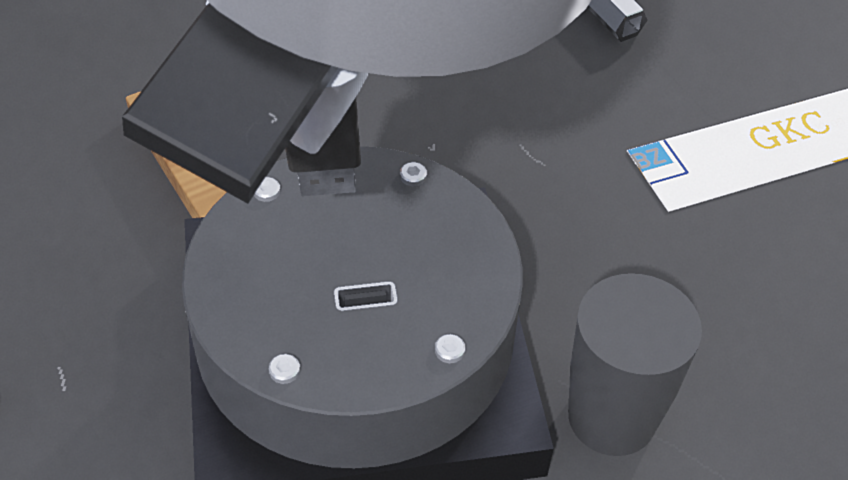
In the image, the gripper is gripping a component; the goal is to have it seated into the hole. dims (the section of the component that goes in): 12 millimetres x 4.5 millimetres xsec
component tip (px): [328, 186]
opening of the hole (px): [365, 296]
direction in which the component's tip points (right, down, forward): [-0.01, 0.49, 0.87]
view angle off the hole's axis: 36.6 degrees
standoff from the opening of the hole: 27.0 mm
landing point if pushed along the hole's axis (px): [332, 262]
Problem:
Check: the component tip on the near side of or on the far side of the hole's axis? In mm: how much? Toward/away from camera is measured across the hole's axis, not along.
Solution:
far side, 10.3 mm
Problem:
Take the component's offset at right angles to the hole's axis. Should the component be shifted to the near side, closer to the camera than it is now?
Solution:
Yes
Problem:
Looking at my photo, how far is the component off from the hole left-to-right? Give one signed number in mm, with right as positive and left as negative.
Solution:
-7.3 mm
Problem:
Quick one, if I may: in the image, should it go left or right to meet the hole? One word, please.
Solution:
right
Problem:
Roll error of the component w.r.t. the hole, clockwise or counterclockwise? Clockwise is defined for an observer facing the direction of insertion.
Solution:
clockwise
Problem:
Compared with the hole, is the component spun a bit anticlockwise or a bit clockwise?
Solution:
clockwise
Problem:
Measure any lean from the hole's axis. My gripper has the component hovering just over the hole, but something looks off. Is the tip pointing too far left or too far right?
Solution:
Too far right.
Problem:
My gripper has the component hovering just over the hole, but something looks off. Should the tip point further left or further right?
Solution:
Further left.
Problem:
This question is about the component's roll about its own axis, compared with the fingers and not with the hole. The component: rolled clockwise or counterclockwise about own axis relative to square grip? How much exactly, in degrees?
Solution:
counterclockwise, 31.6 degrees
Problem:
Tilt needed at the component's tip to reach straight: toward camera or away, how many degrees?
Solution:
Toward, 10.0°
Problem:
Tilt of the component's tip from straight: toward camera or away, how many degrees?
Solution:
Away, 10.0°
